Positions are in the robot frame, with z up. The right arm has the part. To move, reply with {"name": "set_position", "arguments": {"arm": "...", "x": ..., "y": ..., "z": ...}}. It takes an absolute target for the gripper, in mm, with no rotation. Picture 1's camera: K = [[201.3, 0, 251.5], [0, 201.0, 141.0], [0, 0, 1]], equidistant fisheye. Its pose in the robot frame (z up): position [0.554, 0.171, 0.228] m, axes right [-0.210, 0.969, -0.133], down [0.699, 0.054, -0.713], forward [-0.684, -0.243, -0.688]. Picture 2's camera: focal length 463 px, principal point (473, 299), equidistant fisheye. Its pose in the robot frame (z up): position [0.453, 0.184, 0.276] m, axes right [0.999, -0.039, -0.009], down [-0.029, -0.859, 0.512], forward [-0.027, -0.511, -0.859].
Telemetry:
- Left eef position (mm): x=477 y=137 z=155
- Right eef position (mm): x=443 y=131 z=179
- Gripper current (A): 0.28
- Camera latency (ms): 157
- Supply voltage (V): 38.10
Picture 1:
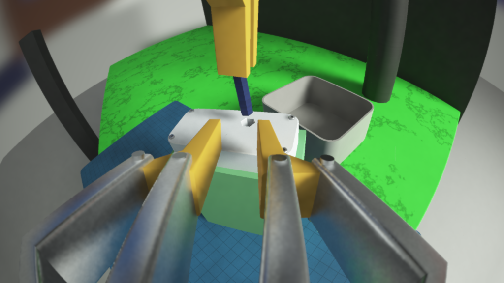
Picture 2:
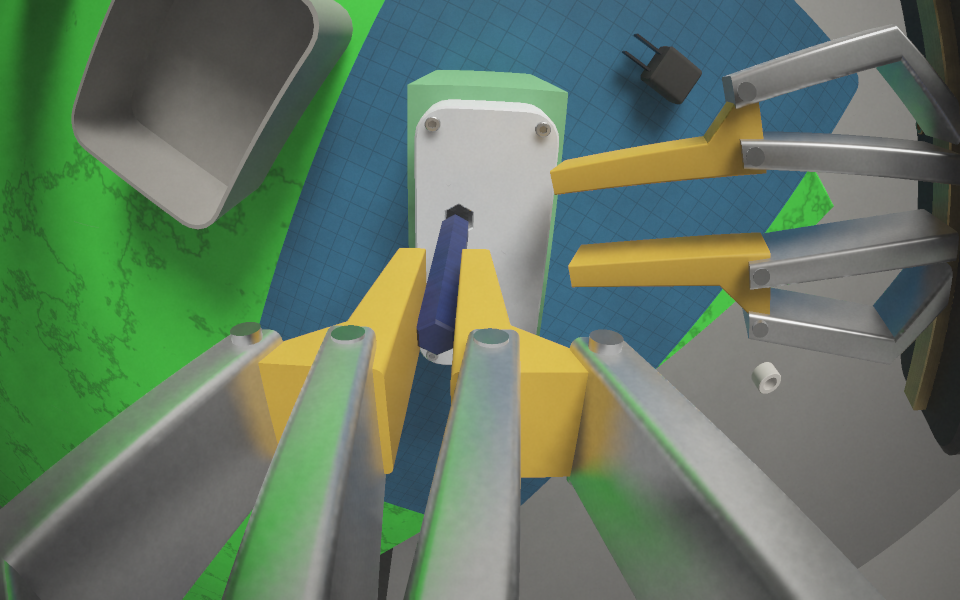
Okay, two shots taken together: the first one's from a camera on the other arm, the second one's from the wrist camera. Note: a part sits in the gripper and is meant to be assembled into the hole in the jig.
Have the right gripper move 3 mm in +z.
{"name": "set_position", "arguments": {"arm": "right", "x": 443, "y": 131, "z": 182}}
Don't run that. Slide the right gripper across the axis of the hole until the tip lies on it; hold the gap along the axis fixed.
{"name": "set_position", "arguments": {"arm": "right", "x": 444, "y": 131, "z": 179}}
